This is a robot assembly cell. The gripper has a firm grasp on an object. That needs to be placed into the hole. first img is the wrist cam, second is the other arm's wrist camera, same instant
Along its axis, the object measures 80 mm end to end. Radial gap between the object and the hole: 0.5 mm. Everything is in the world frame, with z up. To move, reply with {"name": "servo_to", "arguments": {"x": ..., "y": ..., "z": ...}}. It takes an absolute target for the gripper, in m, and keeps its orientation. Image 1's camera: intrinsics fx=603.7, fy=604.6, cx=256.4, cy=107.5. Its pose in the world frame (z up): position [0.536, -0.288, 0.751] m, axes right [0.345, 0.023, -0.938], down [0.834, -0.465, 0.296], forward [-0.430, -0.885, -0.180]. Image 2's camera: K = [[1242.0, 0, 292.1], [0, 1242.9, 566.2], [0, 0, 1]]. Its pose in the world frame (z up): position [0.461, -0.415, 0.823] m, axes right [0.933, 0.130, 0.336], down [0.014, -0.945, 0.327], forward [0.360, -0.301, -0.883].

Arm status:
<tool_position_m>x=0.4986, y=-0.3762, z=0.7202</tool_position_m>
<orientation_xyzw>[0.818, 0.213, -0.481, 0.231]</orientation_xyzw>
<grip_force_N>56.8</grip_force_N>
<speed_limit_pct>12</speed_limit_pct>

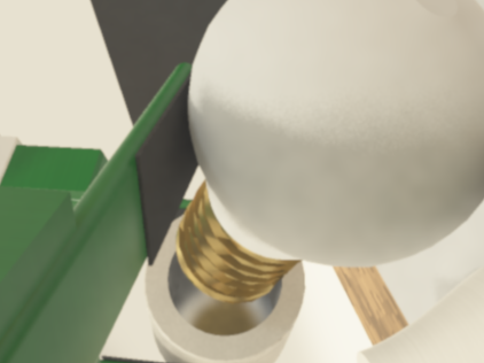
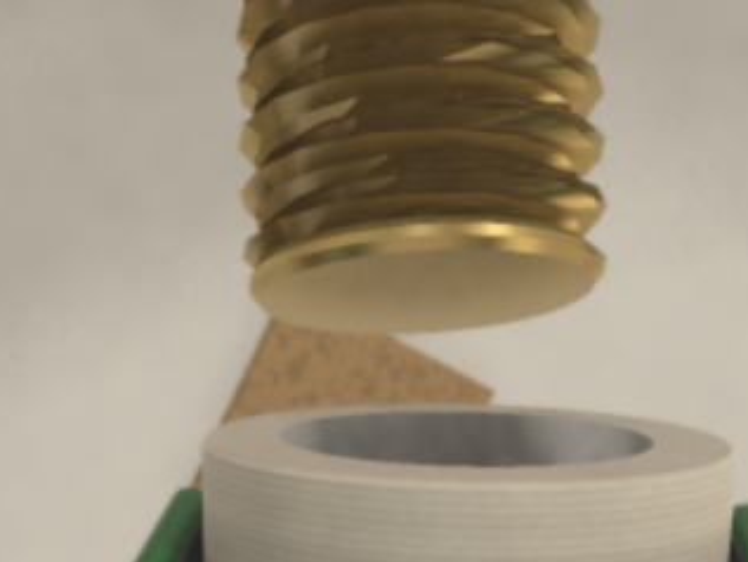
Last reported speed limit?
12%
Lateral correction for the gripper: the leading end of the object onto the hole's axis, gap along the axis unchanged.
{"name": "servo_to", "arguments": {"x": 0.5013, "y": -0.3758, "z": 0.7216}}
